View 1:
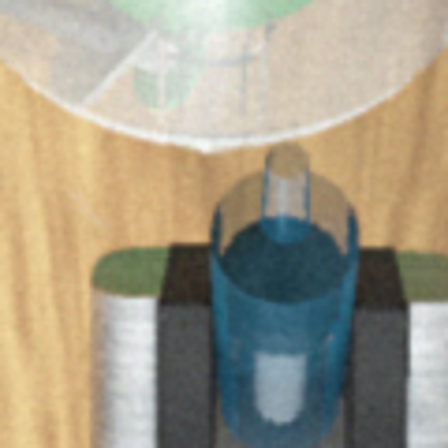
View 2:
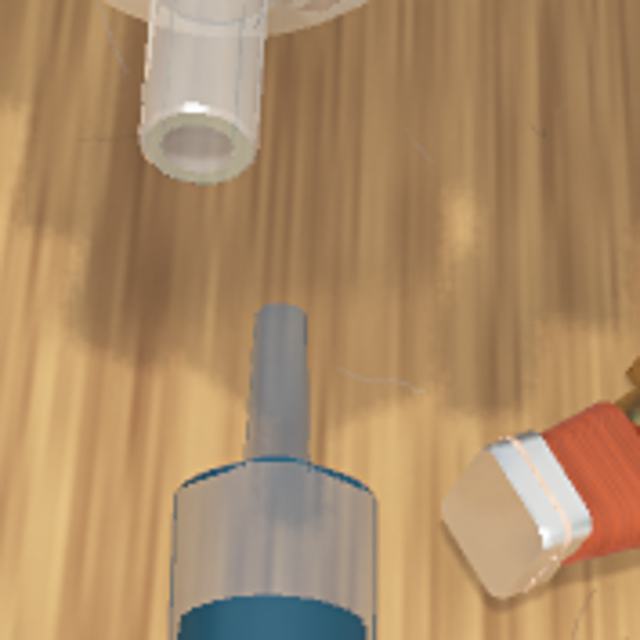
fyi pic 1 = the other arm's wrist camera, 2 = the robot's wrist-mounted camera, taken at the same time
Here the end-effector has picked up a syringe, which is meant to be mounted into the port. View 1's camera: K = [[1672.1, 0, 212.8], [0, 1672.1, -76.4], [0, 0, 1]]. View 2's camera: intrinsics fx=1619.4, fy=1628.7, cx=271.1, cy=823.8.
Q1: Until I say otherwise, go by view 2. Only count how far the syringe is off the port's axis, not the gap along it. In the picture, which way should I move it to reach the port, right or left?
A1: left

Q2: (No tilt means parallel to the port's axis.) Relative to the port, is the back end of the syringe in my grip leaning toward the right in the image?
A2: Yes

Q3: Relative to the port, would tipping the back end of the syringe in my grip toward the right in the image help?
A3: No

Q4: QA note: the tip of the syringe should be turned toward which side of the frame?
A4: Right

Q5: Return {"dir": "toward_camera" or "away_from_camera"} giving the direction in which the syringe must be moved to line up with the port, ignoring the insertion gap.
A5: {"dir": "toward_camera"}

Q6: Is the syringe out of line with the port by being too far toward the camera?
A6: No

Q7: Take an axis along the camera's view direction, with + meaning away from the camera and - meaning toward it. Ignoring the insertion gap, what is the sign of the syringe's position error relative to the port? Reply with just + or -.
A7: +
